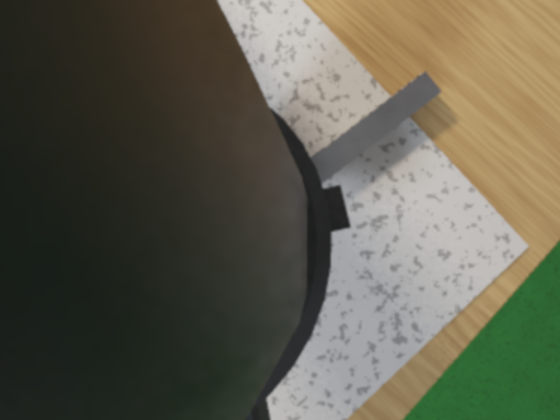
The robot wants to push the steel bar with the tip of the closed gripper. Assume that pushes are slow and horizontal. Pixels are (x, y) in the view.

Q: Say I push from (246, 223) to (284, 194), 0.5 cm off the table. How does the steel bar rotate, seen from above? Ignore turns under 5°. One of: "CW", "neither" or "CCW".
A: neither

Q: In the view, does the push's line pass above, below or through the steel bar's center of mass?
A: Through it

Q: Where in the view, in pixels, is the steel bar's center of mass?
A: (356, 139)
